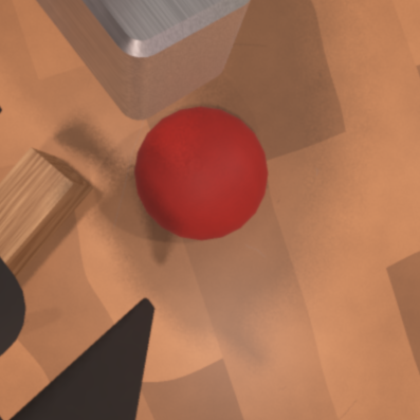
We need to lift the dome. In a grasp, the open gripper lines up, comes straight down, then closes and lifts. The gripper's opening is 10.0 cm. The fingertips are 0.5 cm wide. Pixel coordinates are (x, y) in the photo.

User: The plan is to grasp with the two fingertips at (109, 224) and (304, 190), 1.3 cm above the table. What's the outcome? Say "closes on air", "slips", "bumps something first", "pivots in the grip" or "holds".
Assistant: slips
